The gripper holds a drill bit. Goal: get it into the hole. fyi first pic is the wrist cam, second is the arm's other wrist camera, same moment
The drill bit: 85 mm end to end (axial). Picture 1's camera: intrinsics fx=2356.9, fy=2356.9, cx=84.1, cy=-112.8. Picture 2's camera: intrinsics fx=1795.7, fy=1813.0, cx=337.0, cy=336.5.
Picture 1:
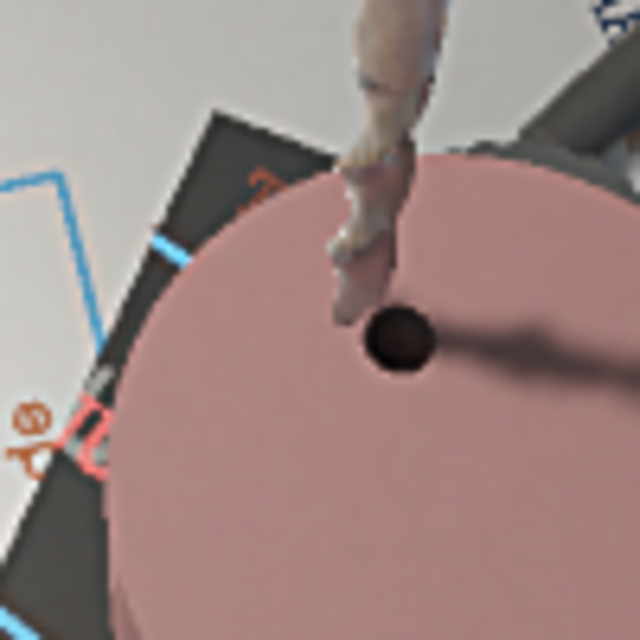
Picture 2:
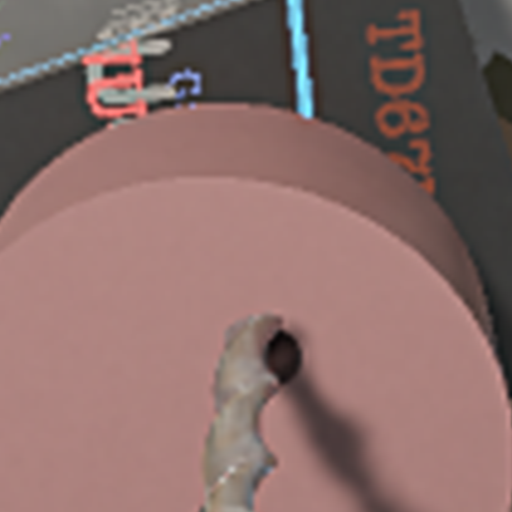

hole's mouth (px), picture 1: (399, 339)
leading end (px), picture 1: (352, 297)
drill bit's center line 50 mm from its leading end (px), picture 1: (399, 32)
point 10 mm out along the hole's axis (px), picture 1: (409, 297)
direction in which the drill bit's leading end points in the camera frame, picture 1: [0.02, 0.55, 0.83]
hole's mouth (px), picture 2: (269, 357)
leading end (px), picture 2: (253, 329)
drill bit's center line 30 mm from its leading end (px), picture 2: (240, 452)
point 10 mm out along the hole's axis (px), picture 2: (266, 394)
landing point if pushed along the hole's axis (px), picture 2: (255, 313)
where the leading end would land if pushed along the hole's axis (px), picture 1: (349, 316)
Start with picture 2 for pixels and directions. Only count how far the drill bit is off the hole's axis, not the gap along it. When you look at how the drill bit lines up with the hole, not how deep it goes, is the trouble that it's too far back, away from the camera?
No
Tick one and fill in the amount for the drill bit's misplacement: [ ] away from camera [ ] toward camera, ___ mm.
Toward camera, 4.9 mm
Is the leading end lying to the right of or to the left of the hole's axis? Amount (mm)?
left, 2.0 mm
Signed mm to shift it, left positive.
-2.0 mm
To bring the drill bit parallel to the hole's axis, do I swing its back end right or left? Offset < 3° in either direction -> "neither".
neither
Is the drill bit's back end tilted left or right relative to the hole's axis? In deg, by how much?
0.0°
